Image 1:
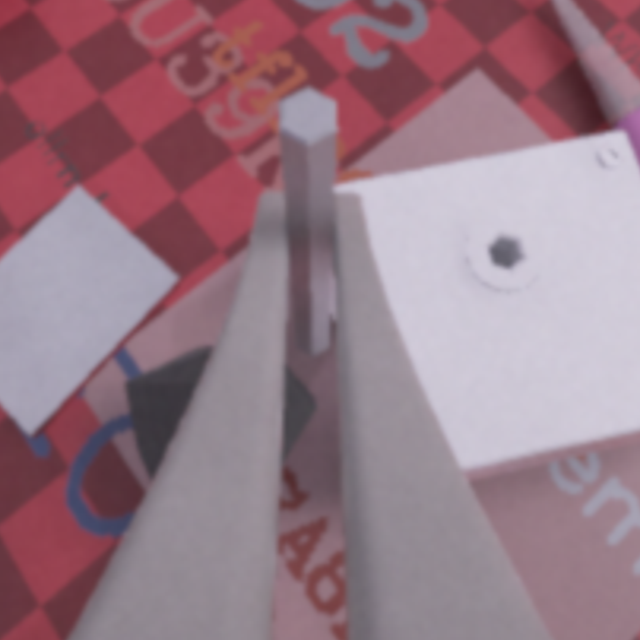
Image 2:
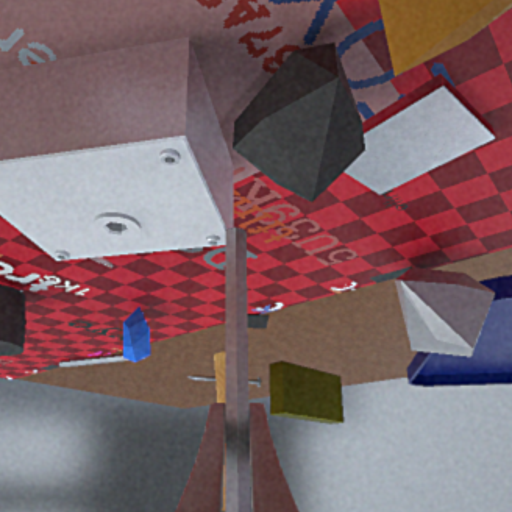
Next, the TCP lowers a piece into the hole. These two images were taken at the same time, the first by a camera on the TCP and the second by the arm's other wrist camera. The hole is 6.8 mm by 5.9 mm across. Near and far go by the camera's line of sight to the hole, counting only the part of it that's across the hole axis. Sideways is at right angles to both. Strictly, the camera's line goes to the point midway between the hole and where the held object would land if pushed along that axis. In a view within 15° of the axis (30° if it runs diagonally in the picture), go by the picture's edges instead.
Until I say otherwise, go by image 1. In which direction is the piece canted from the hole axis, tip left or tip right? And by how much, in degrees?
1 degree right

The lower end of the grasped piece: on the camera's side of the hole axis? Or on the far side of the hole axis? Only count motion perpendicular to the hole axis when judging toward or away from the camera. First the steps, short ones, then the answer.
Image 1: tip at (312, 338), hole at (505, 252)
Image 2: tip at (235, 231), hole at (116, 228)
Let g be the gap along the axis, d the offset away from image 1's camera, and s the offset to the right in image 1
s ≈ -27.0 mm
In image 1 it looks -29.6 mm out along the axis: 0.35 g + 0.92 d + 0.19 s = -29.6
In image 2 it looks -3.2 mm out along the axis: 0.88 g + 0.47 d - 0.06 s = -3.2
Solving: g = 11.0 mm, d = -30.8 mm
Answer: camera's side

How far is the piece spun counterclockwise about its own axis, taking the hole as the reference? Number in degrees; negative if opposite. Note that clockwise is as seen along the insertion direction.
-11

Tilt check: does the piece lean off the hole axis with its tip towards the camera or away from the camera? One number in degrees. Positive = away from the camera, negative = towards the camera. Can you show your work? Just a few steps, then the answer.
If it were straight, the piece would be seen about 13° from end-on
It's seen about 14° from end-on
Its tail end leans 14 - 13 = 1° away from the camera, so its tip points towards the camera
Answer: -1

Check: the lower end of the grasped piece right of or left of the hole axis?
left

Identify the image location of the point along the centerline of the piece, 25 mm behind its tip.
(311, 295)

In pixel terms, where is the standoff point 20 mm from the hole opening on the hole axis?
(525, 216)

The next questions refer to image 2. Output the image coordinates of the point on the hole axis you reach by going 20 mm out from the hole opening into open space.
(111, 288)

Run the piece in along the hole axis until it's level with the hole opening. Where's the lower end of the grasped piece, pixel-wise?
(235, 195)

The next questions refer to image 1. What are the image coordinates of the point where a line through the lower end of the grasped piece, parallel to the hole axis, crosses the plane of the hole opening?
(312, 352)
